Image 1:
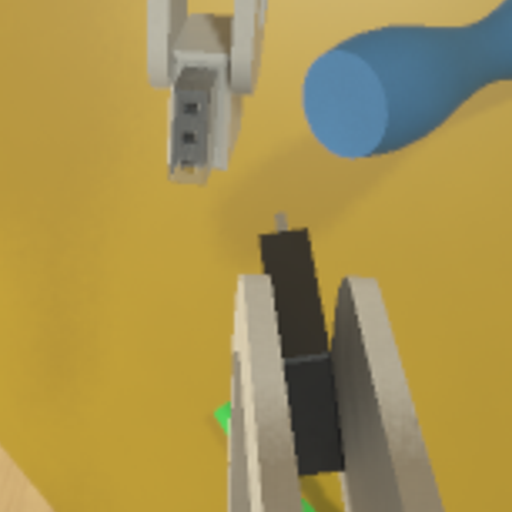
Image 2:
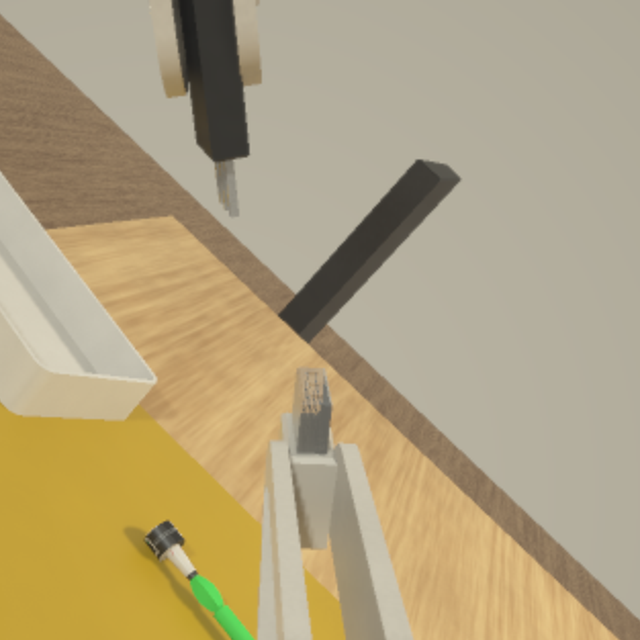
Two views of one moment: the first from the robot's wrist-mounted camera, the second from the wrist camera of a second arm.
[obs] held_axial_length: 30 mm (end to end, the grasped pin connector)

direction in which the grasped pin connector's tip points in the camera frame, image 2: [0.15, 0.84, 0.52]
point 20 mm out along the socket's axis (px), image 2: (329, 242)
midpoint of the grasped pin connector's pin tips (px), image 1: (285, 250)
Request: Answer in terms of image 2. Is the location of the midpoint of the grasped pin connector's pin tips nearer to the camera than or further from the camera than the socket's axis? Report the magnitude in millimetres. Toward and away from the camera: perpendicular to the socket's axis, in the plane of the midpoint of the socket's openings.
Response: 0.1 mm further
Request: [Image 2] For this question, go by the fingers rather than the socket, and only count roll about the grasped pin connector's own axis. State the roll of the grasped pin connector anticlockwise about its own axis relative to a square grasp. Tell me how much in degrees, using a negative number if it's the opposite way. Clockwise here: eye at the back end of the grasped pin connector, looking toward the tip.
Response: 11
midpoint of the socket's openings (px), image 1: (188, 139)
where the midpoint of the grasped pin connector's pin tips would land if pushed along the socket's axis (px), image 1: (304, 157)
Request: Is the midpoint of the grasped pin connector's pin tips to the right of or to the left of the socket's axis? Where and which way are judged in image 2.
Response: left
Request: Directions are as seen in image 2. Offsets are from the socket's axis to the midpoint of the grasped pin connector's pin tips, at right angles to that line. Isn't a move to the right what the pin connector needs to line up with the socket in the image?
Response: Yes
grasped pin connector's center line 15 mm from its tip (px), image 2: (214, 82)
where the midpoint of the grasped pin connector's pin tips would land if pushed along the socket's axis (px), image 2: (221, 377)
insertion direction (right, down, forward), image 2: [-0.01, 0.84, 0.55]
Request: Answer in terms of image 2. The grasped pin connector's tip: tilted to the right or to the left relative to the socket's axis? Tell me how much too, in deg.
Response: 9 degrees right
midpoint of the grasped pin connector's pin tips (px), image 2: (229, 209)
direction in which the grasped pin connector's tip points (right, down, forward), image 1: [0.05, -0.52, 0.85]
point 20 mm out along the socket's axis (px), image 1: (159, 213)
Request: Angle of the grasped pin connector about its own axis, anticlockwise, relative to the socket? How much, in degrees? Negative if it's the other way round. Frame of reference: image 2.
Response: 11
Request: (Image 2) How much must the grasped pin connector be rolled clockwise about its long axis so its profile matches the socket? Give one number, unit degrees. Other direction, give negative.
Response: 11
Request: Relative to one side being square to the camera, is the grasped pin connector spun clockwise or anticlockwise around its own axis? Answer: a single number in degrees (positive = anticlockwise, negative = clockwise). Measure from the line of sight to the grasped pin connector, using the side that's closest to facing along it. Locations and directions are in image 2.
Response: 10
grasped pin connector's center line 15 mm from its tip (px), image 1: (296, 326)
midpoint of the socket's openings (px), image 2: (314, 383)
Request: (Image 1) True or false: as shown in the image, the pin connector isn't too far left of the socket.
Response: True
